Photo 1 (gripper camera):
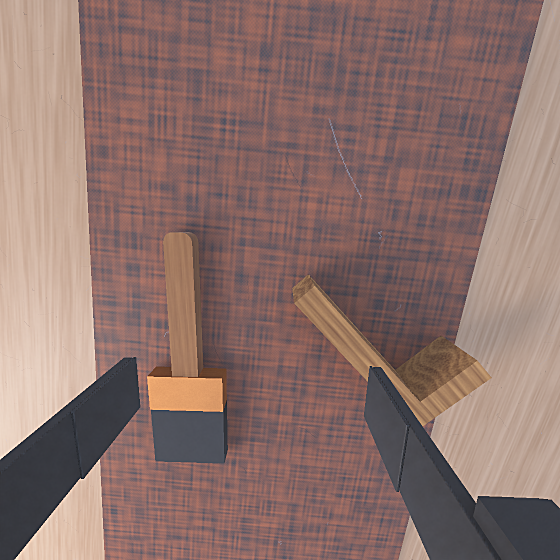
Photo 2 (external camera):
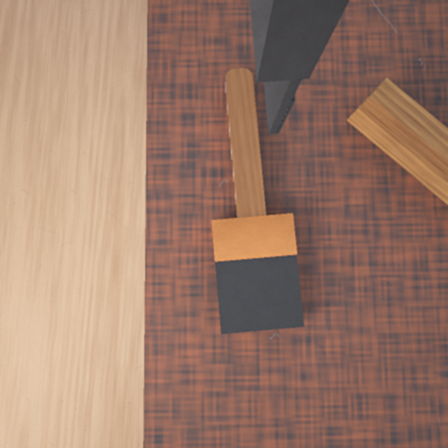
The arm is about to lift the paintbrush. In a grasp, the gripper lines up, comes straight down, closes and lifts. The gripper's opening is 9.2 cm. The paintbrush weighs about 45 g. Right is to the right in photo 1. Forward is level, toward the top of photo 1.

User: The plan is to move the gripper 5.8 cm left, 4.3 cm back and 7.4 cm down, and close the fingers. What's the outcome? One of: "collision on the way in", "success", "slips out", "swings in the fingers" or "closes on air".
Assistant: success
